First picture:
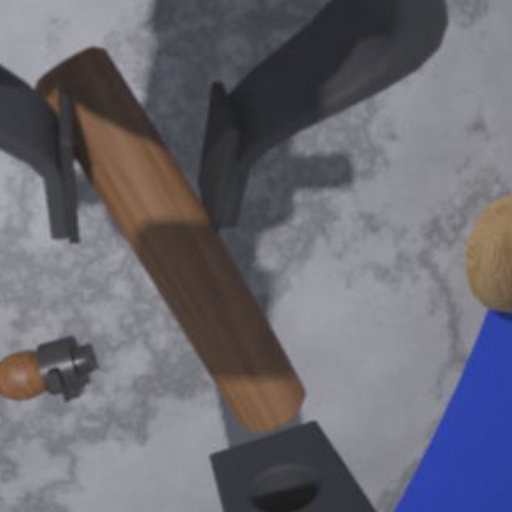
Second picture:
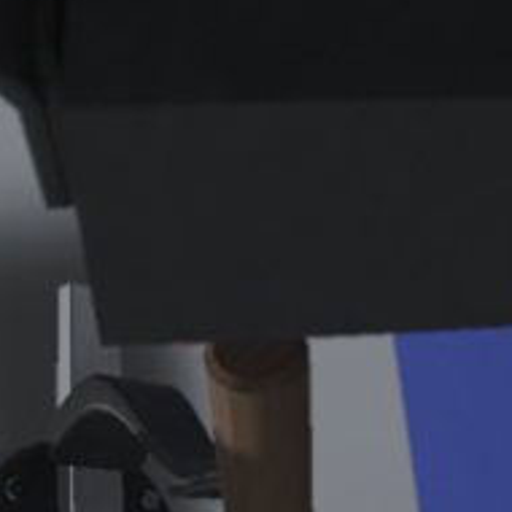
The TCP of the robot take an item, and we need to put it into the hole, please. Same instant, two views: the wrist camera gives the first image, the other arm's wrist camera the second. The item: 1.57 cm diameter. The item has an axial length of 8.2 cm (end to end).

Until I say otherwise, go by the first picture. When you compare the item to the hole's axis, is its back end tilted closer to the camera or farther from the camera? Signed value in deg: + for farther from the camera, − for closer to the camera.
1
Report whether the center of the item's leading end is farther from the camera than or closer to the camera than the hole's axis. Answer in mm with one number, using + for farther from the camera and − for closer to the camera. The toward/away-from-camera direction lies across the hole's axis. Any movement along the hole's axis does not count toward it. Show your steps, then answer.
The first picture: tip at (275, 411), hole at (284, 487)
The second picture: tip at (256, 346), hole at (310, 240)
Let g be the gap along the axis, d the offset away from the first picture's camera, and s the offset to the right in the first picture
s ≈ 0.9 mm
In the first picture it looks 16.4 mm out along the axis: 0.75 g + 0.66 d = 16.4
In the second picture it looks -5.4 mm across the axis (right is positive): 0.91 d - 0.41 s = -5.4
Solving: g = 26.7 mm, d = -5.5 mm
Final answer: -5.5
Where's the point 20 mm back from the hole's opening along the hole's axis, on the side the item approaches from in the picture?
(273, 423)
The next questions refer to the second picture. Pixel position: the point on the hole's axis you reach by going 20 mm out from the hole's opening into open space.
(297, 321)
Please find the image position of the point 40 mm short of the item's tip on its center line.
(268, 503)
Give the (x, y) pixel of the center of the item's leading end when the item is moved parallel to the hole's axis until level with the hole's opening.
(265, 243)
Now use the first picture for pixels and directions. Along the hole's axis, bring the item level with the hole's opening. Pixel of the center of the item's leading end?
(290, 502)
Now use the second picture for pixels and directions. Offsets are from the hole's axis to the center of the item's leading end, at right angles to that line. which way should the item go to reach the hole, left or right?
right
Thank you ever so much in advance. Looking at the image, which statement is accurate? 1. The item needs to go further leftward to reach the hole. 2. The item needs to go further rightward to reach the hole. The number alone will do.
2
